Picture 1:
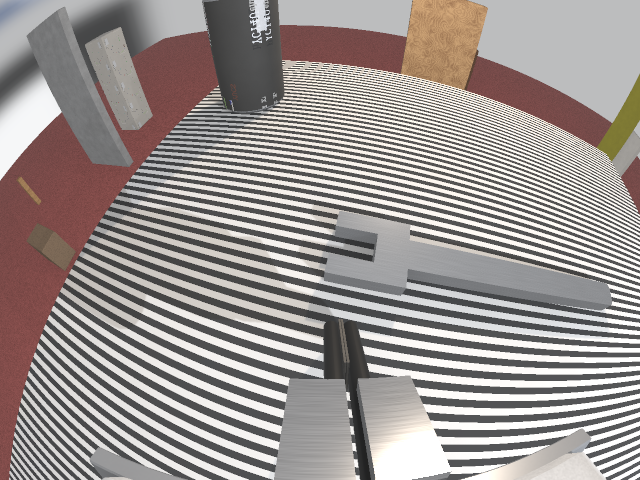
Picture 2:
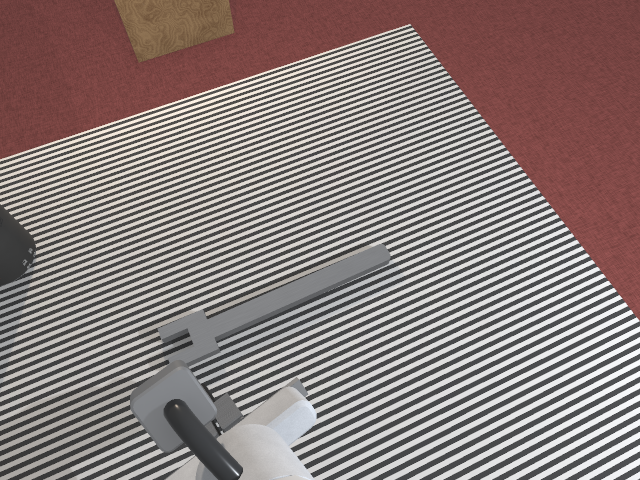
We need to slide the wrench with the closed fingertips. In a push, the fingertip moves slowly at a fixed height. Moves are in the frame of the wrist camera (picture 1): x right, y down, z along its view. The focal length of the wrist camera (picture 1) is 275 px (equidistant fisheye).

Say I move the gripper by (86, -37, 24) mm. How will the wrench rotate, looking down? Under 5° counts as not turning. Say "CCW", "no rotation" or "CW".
CW

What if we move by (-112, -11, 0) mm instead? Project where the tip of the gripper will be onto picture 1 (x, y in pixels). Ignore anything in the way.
(137, 300)

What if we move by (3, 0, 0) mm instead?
(346, 331)

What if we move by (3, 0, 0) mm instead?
(346, 331)
